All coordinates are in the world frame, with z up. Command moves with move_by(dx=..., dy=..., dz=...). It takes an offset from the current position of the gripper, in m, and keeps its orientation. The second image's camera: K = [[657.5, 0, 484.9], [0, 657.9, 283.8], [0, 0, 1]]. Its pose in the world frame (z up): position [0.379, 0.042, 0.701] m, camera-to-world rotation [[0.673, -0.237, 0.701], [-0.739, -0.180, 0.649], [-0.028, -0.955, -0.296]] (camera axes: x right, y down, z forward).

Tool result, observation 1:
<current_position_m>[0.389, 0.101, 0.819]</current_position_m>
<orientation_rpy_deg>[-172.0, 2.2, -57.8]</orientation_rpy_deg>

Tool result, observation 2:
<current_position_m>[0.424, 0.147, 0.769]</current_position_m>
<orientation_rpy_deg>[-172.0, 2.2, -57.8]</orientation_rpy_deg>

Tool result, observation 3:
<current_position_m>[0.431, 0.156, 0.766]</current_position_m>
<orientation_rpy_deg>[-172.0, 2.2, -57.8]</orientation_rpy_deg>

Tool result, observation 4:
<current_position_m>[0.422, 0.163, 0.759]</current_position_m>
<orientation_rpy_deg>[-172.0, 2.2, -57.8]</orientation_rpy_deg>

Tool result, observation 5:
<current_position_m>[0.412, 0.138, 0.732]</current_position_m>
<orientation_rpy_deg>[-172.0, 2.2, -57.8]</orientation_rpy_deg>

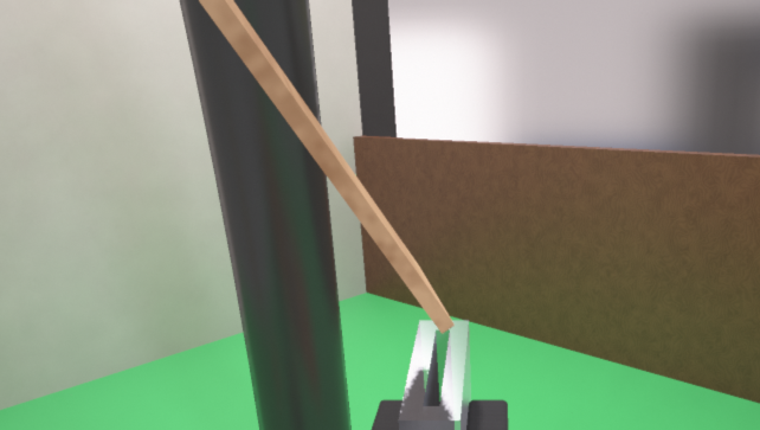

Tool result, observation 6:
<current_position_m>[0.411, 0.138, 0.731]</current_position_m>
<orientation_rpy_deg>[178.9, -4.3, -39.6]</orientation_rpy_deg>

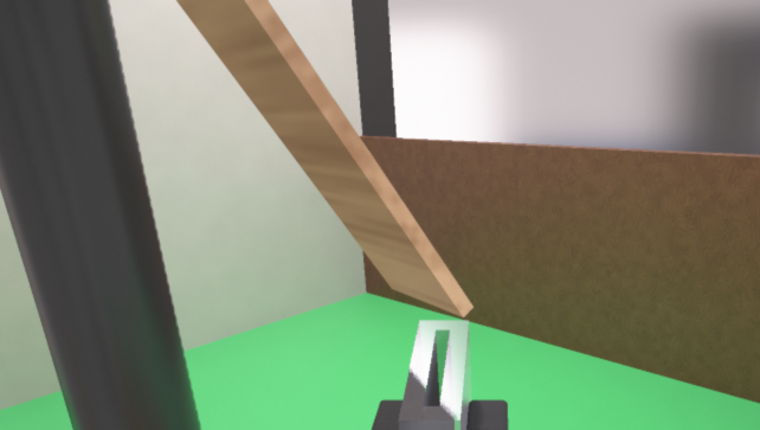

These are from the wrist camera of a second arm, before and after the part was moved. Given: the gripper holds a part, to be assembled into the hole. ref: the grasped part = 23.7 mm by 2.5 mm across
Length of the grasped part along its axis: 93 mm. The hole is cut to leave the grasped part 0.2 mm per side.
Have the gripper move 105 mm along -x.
move_by(dx=-0.105, dy=0.000, dz=0.000)
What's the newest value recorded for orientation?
[178.9, -4.3, -39.6]
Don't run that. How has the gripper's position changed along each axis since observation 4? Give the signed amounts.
[-0.011, -0.025, -0.028]
